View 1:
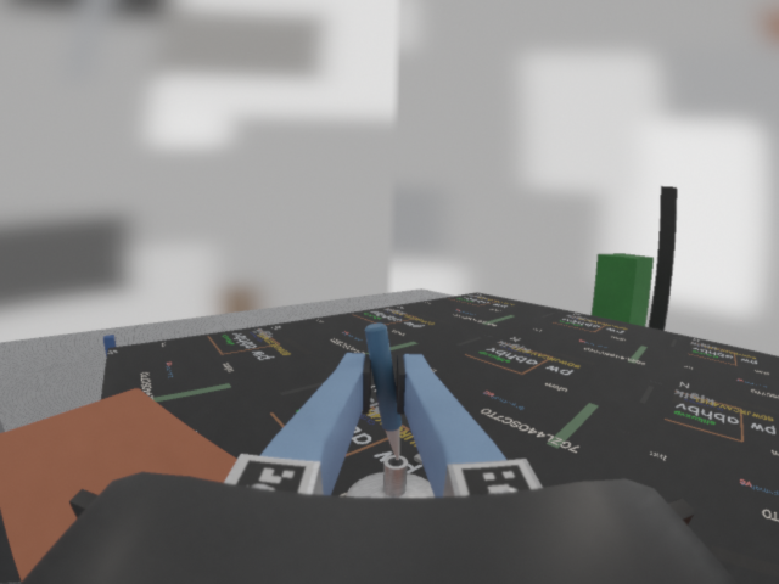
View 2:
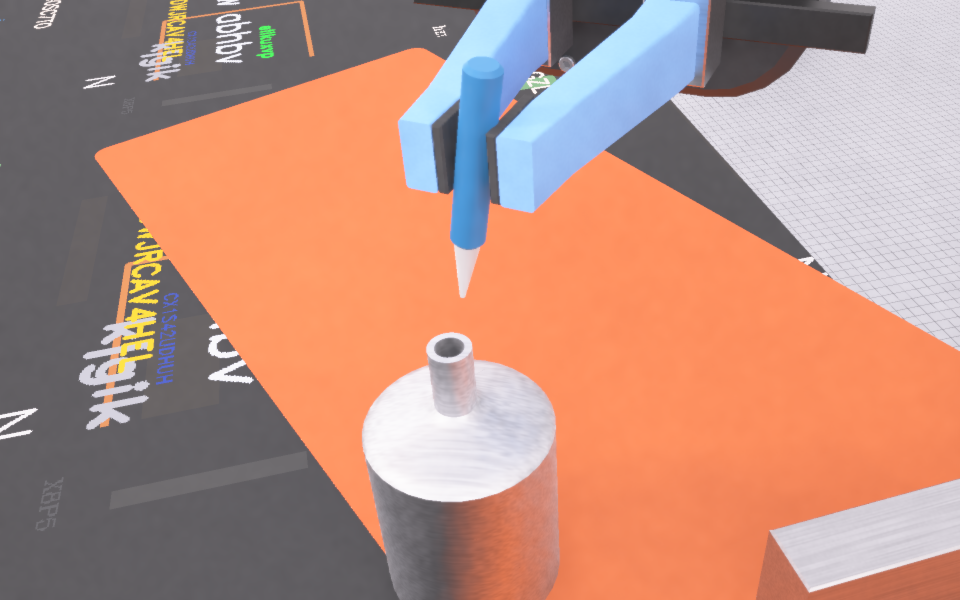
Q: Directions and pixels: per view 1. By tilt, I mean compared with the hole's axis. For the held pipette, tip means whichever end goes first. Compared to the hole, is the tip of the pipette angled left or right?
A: Right.

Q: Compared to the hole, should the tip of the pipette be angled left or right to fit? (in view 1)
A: Left.

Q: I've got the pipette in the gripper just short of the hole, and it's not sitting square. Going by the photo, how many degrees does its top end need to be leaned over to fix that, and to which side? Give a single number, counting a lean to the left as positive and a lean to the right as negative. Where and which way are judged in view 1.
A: -9.7°

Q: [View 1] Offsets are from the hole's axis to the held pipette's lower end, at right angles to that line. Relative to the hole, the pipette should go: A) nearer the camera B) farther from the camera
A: B

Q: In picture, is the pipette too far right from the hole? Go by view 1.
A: Yes
